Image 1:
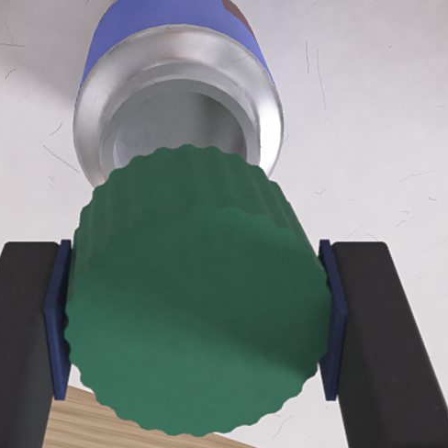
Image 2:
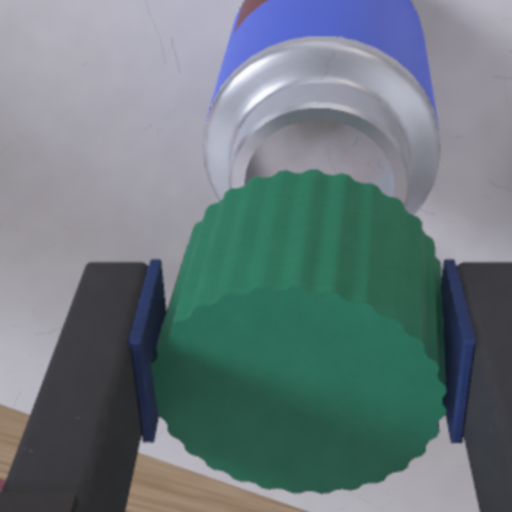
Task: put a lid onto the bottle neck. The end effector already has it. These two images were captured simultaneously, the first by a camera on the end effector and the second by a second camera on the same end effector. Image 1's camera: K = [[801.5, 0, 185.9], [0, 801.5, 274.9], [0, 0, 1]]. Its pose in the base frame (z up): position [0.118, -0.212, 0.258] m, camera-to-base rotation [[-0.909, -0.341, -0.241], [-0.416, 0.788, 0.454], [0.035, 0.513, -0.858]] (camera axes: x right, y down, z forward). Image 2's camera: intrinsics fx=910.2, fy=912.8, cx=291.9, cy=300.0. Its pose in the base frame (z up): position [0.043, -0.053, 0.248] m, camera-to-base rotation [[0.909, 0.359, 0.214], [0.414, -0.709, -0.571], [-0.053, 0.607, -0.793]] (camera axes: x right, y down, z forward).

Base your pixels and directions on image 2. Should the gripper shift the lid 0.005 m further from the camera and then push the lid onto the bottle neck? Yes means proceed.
No. Tilt the lid's tail end 2° to the right and 3° nearer to the camera, pivoting on its leading end. Then make that move, and push it straight on.
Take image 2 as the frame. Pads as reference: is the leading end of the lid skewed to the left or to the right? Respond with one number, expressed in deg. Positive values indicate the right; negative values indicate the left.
+5
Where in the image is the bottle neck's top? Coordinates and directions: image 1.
(180,155)
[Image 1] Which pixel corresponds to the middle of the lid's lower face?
(186,252)
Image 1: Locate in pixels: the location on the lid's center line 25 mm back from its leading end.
(198,314)
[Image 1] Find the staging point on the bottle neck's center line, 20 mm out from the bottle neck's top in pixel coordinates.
(182,190)
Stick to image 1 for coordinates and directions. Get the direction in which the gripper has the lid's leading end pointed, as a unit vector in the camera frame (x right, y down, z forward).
[-0.08, -0.46, 0.88]
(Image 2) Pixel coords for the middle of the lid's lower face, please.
(311,278)
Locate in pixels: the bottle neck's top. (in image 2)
(318,188)
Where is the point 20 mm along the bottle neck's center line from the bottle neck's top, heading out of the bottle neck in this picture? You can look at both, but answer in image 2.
(315,239)
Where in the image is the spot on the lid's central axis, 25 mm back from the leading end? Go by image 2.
(298,378)
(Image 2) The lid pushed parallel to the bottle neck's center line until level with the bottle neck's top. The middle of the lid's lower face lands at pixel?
(318,169)
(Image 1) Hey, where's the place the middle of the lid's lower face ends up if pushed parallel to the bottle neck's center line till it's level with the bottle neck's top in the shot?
(181,174)
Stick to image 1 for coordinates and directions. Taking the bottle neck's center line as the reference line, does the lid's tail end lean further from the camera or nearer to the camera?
Nearer
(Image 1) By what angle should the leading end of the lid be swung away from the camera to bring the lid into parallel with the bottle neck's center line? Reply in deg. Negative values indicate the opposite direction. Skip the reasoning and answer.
-3
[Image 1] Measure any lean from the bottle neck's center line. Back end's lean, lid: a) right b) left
a
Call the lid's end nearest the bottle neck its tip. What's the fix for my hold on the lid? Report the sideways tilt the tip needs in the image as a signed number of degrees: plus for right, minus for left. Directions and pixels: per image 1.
3°
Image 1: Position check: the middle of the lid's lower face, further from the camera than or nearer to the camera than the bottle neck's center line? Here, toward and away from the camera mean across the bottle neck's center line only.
Further
